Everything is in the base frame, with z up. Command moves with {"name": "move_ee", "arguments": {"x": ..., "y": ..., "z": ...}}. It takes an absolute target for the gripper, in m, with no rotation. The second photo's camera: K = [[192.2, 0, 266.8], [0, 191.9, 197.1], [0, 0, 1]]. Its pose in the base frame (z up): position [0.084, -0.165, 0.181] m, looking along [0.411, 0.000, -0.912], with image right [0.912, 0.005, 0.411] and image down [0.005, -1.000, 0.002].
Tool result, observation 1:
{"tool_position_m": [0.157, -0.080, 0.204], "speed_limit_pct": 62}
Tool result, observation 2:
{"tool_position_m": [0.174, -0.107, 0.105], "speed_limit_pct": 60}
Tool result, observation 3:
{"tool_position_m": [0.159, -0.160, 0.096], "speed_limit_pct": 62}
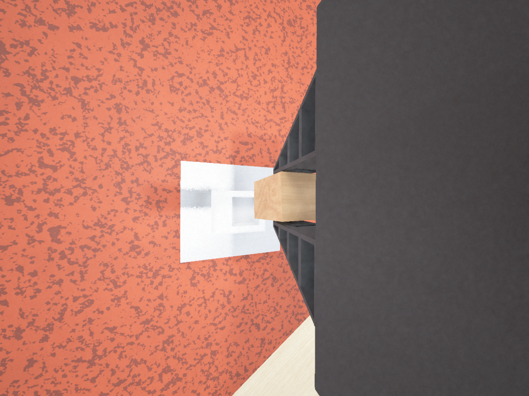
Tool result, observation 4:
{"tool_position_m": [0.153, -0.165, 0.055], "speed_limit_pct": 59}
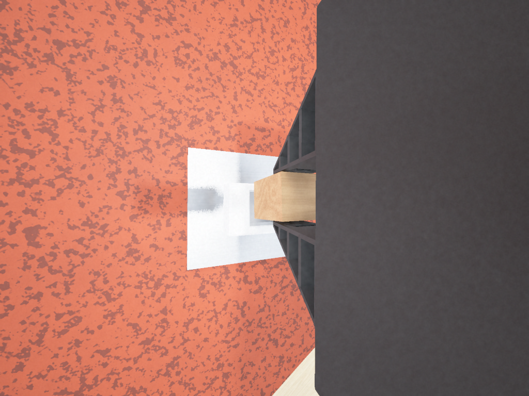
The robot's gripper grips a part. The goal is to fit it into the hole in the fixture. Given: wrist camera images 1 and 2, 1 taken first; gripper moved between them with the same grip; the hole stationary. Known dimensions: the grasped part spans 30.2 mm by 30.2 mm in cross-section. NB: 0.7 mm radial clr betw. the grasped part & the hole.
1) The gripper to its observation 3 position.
{"name": "move_ee", "arguments": {"x": 0.159, "y": -0.160, "z": 0.096}}

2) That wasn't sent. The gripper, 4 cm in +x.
{"name": "move_ee", "arguments": {"x": 0.193, "y": -0.165, "z": 0.055}}
